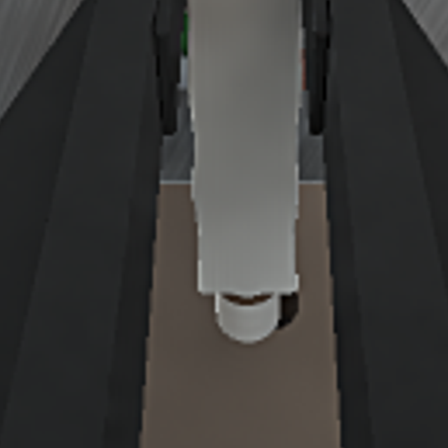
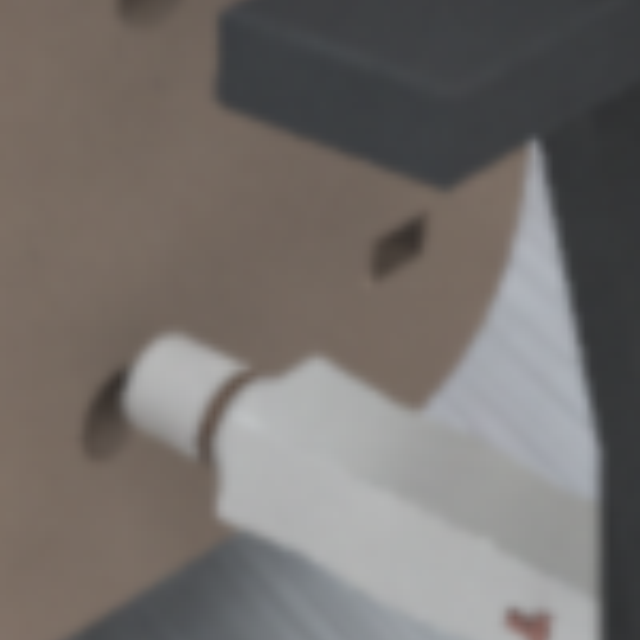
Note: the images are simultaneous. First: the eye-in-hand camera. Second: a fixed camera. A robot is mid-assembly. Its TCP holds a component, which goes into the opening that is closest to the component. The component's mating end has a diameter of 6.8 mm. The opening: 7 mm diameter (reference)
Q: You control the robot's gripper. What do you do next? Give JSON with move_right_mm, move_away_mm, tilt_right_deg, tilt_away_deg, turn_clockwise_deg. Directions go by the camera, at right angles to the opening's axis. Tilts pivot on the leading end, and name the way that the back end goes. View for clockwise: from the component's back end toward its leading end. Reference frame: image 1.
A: {"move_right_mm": 2.1, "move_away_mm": 2.6, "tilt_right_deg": 0, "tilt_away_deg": 0, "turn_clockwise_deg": 0}
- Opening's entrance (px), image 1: [267, 302]
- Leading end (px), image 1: [248, 314]
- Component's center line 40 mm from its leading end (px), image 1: [244, 25]
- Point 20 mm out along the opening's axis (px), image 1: [269, 176]
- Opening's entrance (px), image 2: [115, 414]
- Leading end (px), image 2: [156, 379]
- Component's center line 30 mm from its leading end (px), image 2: [517, 565]
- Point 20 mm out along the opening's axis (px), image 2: [349, 538]
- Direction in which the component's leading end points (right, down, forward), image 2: [-0.74, -0.43, 0.51]
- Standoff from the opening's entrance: 2 mm
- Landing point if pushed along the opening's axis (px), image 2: [138, 370]
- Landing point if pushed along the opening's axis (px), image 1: [248, 323]
